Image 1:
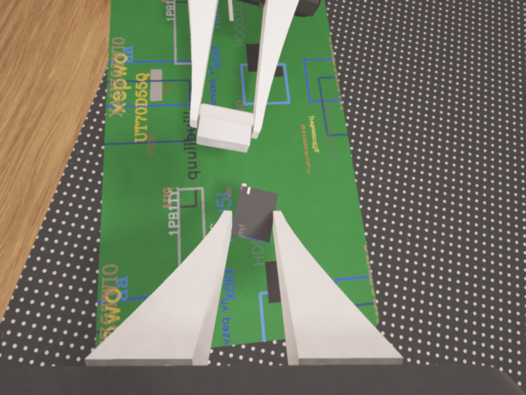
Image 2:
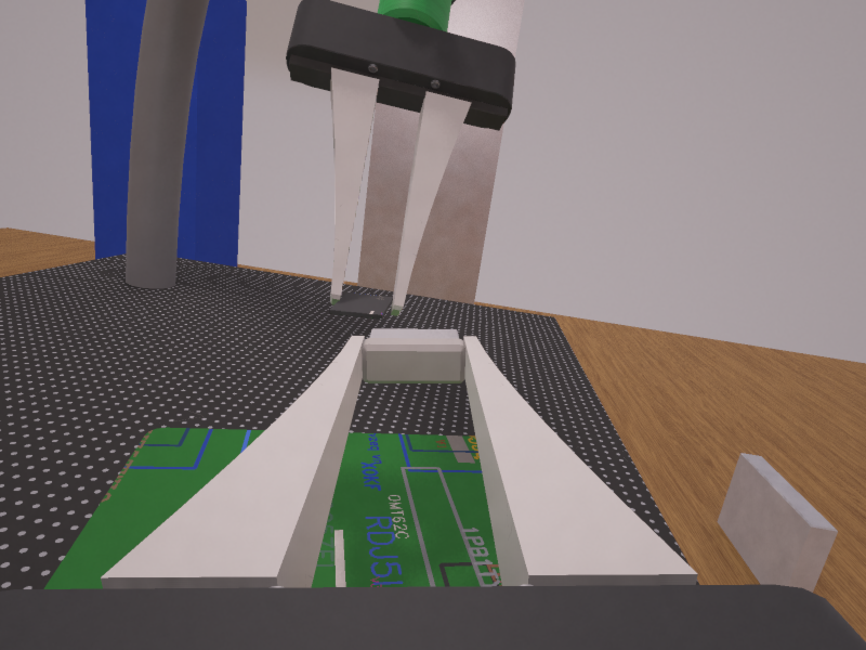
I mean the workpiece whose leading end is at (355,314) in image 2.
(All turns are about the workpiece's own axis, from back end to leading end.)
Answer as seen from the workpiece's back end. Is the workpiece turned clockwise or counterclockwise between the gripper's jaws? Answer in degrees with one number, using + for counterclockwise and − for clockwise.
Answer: -7.7
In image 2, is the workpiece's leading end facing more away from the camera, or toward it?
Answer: toward
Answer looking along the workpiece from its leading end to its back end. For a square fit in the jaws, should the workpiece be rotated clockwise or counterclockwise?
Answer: clockwise
